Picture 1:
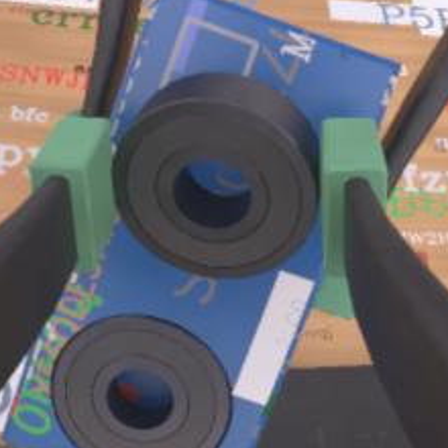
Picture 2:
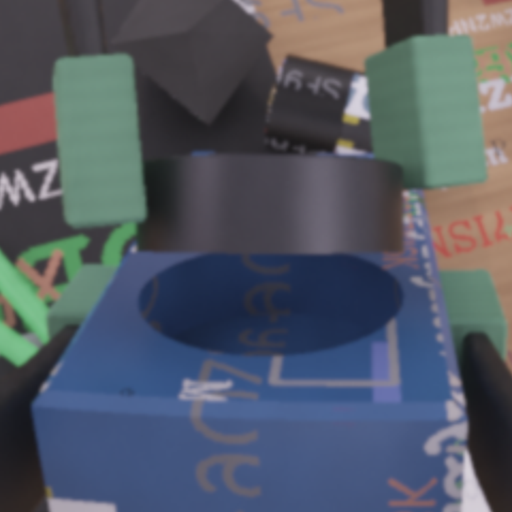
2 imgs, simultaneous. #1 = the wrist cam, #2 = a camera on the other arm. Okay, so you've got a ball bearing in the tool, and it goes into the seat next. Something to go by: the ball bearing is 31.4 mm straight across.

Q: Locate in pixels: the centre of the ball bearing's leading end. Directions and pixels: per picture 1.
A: [224, 163]
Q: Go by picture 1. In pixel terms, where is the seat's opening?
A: [224, 170]
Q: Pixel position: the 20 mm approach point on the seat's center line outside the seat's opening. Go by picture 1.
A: [214, 190]
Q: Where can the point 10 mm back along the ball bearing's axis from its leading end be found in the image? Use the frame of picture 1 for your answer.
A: [212, 194]
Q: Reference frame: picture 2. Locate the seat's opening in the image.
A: [270, 294]
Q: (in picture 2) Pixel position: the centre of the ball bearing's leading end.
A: [269, 253]
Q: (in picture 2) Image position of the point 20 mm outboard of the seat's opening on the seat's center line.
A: [265, 135]
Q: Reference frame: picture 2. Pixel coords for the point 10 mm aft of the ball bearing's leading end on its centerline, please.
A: [269, 168]
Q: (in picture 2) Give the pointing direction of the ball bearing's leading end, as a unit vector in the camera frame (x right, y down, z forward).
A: [0.01, 0.98, -0.20]
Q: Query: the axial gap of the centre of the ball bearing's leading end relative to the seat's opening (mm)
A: 6
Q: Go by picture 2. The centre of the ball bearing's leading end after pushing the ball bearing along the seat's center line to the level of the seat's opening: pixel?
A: [271, 301]
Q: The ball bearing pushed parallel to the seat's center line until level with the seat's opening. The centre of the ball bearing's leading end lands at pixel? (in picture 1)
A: [227, 158]
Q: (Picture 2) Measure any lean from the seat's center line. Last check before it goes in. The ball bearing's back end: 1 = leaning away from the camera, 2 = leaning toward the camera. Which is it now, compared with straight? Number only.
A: 1
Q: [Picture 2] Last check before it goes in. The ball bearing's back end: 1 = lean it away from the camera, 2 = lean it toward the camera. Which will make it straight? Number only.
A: 2
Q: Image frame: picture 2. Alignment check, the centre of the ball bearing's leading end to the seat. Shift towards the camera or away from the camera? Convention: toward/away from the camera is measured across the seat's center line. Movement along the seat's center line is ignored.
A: Away
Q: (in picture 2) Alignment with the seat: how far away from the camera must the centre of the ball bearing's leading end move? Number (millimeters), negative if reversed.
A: 2
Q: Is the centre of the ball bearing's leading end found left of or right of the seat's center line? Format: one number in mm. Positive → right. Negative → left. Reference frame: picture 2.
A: 0
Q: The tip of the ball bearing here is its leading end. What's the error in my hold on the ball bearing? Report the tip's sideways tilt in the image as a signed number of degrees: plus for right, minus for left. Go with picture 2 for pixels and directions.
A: -2°
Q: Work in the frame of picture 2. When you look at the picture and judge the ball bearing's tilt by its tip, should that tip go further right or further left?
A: The tip should go further right.
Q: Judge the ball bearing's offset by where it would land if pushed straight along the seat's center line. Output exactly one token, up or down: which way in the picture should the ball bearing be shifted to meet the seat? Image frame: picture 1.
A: down
